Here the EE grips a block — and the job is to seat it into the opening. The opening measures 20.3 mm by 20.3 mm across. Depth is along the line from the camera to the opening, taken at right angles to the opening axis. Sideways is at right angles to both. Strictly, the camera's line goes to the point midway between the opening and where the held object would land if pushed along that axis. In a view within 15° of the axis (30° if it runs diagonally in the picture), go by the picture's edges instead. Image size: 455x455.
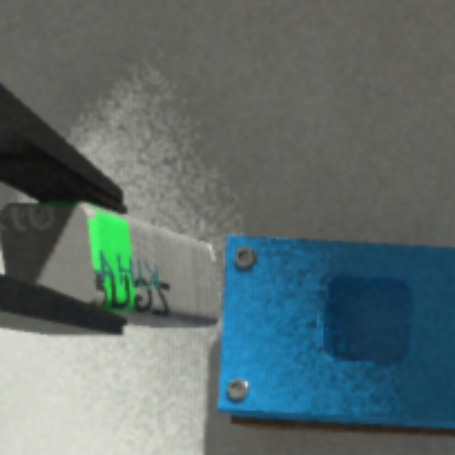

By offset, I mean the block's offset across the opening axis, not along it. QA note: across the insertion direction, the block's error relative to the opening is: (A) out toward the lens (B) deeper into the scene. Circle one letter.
B
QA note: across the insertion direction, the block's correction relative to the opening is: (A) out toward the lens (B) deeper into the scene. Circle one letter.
A
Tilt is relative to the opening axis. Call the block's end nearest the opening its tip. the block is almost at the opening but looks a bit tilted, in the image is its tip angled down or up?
its tip is angled up.
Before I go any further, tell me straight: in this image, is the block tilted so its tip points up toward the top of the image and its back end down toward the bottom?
Yes
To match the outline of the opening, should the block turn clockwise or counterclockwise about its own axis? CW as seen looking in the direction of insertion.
Clockwise
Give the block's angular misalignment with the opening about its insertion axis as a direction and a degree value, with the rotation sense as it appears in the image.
anticlockwise 3 deg
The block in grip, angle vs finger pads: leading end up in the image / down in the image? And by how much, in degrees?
9° up
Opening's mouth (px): (364, 317)
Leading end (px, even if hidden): (179, 285)
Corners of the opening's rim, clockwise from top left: (324, 272), (409, 277), (405, 362), (319, 358)
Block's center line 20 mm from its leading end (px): (107, 269)
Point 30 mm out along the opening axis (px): (306, 277)
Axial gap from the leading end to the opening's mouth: 21 mm
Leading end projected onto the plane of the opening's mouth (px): (234, 312)
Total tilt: 9°
